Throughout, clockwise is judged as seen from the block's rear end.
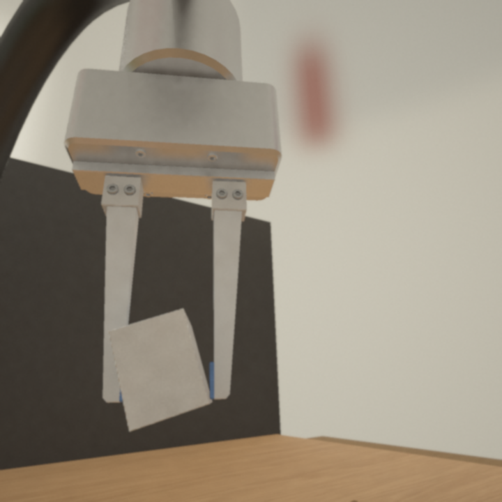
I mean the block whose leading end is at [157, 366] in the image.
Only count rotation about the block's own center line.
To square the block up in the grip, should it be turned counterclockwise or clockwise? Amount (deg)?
17 degrees counterclockwise
